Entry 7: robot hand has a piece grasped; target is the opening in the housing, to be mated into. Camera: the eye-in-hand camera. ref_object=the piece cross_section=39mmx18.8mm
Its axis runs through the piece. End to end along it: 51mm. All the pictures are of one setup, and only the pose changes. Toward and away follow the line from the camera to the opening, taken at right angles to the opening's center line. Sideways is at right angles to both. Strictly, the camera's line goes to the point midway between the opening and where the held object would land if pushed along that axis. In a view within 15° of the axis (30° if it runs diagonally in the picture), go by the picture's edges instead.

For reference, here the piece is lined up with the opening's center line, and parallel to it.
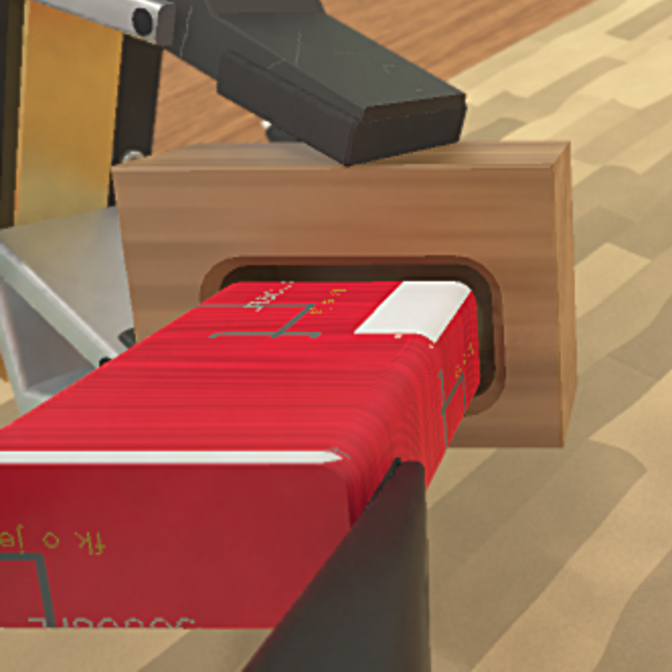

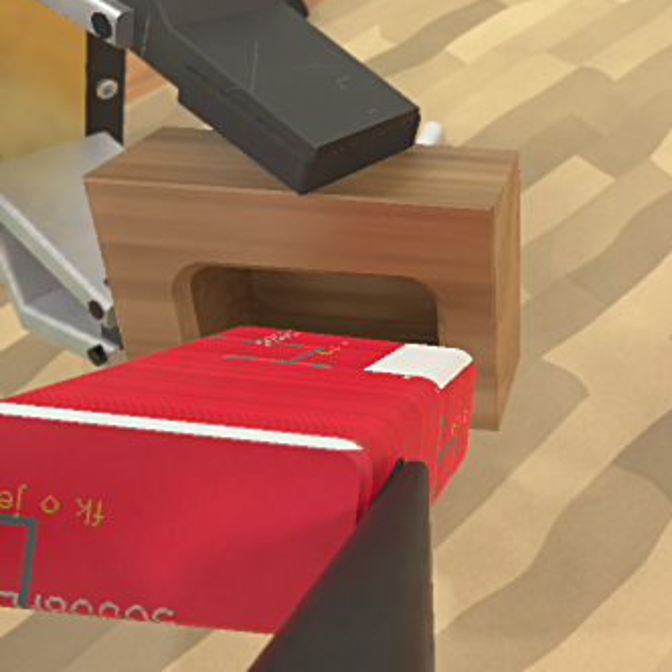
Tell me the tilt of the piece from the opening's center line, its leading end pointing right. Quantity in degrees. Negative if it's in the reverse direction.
12.2

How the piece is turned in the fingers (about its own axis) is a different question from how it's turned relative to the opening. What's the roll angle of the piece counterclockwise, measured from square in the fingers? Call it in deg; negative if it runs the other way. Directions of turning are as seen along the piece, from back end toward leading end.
-6.6

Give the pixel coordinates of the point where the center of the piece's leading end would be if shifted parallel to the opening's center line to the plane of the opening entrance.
[380, 337]

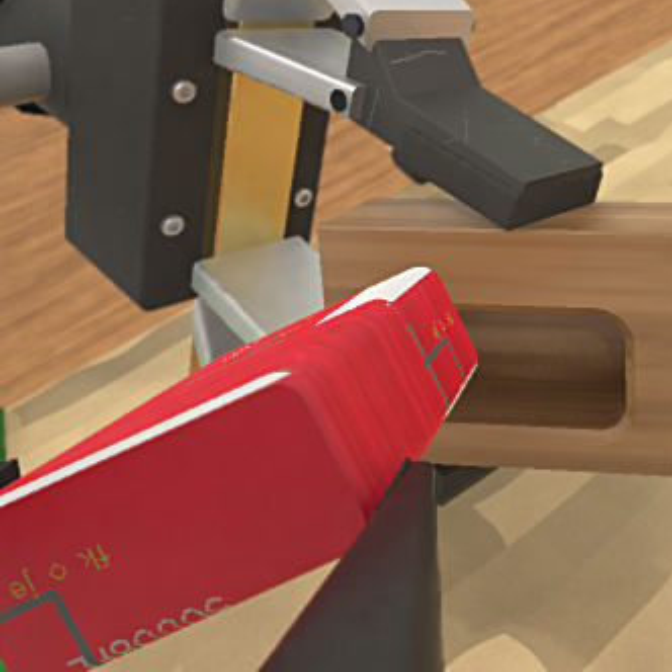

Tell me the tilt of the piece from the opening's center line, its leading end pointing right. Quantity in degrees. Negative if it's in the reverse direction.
-7.6

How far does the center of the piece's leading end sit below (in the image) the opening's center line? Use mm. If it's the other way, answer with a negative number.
-10.7

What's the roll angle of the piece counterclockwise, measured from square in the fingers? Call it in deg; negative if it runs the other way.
24.1

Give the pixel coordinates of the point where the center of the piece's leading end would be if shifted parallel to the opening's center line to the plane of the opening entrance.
[404, 314]

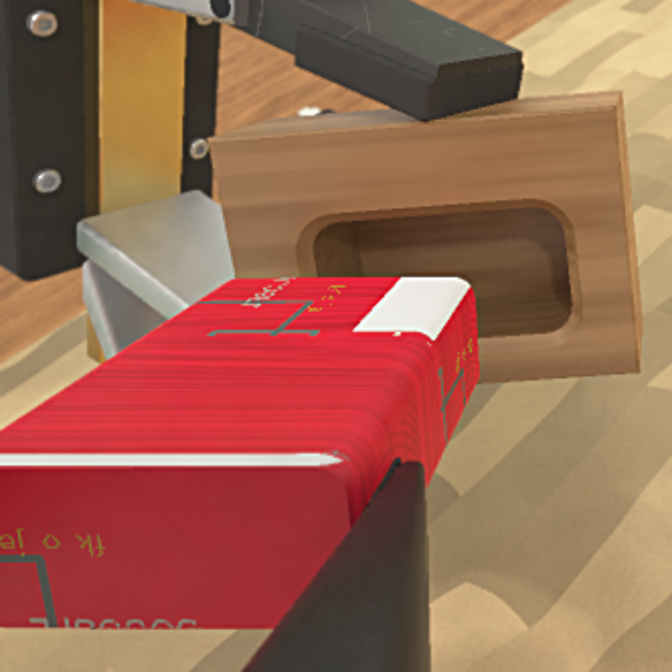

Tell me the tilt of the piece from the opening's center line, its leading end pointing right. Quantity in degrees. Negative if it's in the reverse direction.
0.0

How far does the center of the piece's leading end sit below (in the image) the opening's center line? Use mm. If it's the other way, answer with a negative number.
4.2

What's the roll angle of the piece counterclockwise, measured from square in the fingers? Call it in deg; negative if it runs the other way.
0.0

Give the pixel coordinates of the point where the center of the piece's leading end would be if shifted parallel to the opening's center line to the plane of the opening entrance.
[377, 306]

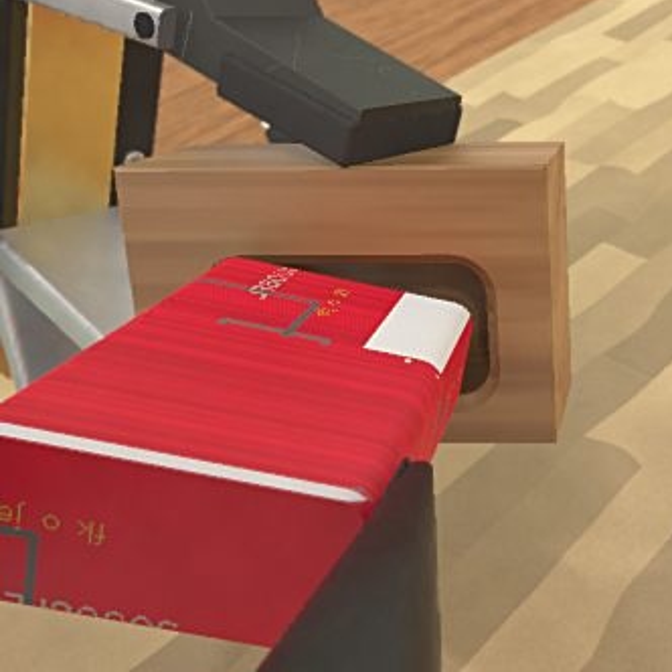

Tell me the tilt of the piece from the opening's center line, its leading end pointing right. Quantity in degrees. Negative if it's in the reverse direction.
-2.3

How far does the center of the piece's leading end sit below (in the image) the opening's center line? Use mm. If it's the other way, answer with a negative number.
-1.1

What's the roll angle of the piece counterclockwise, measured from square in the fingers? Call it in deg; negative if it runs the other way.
-13.9

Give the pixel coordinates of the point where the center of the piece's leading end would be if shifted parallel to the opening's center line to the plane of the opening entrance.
[347, 328]

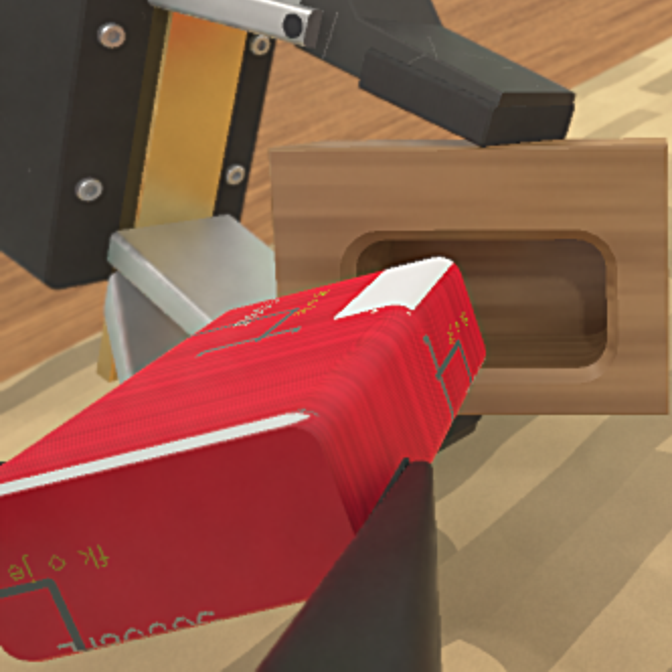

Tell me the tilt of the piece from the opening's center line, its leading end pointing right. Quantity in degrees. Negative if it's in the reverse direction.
0.0

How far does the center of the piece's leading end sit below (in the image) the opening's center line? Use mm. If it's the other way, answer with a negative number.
1.9

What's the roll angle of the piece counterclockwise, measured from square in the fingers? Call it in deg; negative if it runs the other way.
14.3

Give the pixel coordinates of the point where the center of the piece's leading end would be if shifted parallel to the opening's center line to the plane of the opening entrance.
[379, 318]

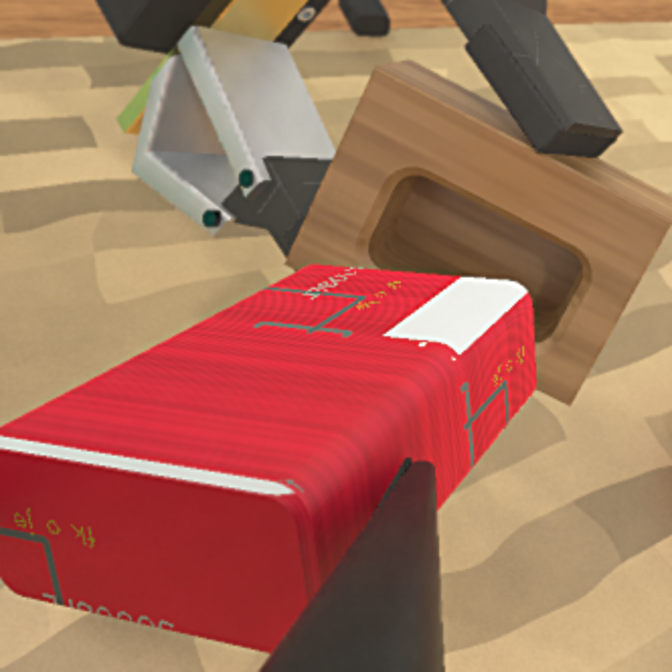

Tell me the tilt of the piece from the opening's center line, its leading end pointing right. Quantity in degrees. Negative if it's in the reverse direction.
14.3

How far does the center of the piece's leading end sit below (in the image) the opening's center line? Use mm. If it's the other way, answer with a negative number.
-3.1

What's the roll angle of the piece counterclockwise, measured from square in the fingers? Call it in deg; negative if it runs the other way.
0.4

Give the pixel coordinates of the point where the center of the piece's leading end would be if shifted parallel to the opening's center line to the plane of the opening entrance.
[479, 249]

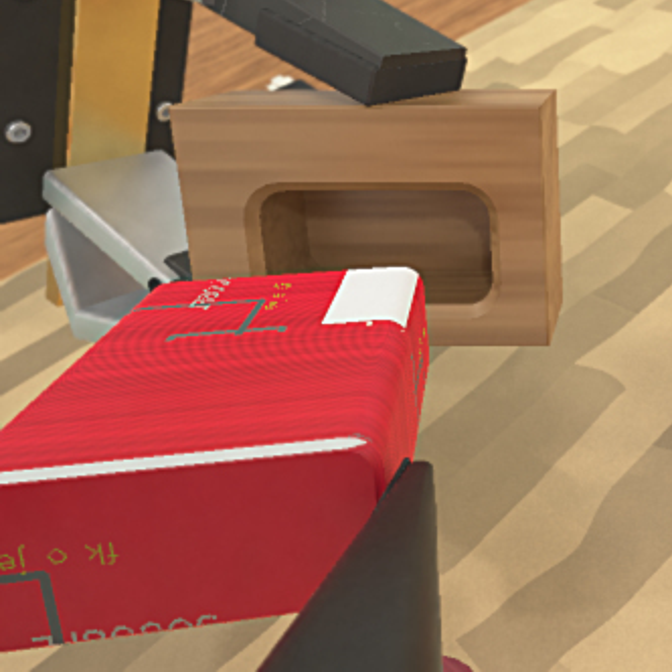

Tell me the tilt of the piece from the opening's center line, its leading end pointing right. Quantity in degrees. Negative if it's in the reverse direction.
-10.8

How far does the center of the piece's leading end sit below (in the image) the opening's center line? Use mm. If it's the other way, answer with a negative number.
3.8

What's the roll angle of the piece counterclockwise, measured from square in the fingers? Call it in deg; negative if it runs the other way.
-0.1

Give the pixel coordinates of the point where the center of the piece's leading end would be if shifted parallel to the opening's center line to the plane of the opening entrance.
[357, 271]
